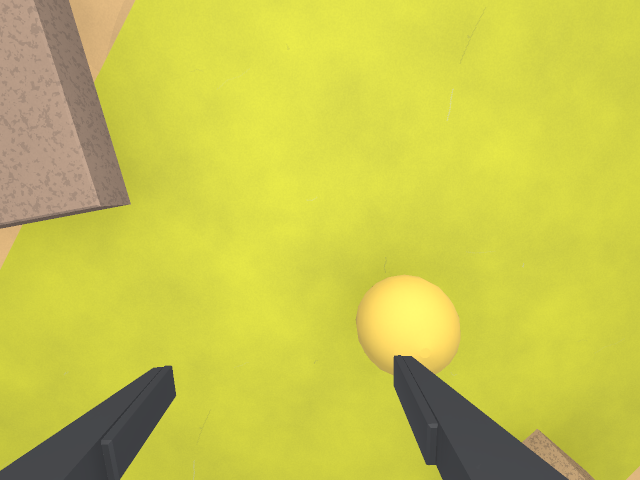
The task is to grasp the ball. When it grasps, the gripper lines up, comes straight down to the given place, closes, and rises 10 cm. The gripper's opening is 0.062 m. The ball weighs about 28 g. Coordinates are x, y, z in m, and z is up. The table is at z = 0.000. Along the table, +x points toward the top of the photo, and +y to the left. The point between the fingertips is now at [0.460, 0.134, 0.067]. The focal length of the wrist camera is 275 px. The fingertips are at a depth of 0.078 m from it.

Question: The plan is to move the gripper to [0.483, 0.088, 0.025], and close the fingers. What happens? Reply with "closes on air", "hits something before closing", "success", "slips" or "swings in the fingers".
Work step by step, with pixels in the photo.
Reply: Open fingertips: [329, 261] and [475, 255]
Their height above the table: 0.025 m
Way in: clear.
Between the pads: nothing. They close 0.005 m to the side of it.
Answer: closes on air

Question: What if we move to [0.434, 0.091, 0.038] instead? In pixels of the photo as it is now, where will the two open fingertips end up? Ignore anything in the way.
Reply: [324, 386] and [475, 379]
